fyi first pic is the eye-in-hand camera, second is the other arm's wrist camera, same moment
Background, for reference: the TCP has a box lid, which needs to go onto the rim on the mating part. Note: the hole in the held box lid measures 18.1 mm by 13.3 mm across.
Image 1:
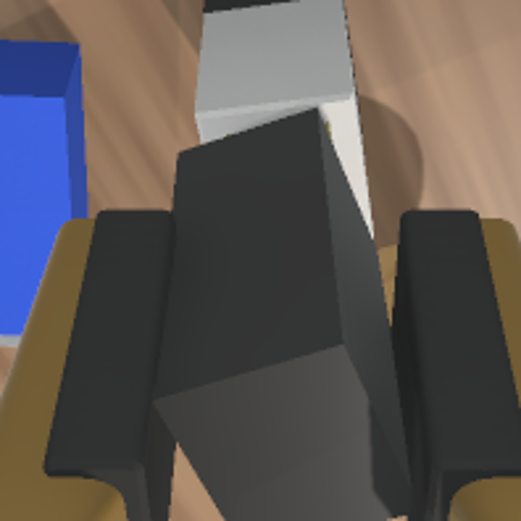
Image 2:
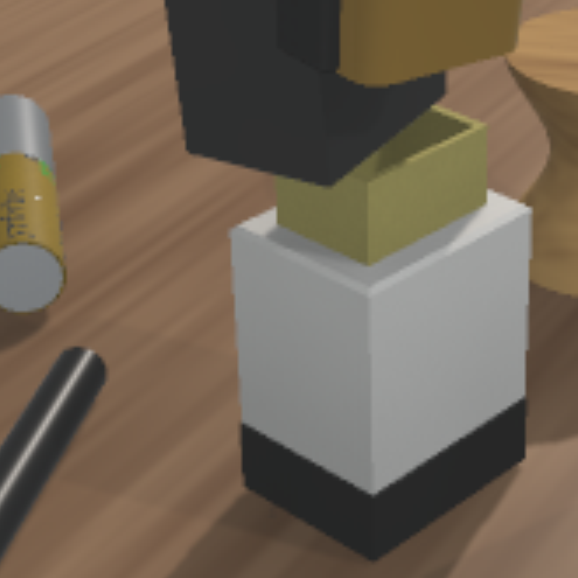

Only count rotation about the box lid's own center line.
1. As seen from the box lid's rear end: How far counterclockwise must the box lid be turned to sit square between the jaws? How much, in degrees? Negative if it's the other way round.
-20

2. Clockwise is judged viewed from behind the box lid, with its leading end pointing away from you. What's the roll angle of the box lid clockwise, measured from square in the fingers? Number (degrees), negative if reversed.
-20

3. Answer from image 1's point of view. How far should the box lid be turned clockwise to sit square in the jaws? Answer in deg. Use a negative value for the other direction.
+20

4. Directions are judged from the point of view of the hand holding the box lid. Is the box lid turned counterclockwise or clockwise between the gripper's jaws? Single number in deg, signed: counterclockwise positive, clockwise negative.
+20

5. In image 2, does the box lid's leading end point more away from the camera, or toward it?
Away
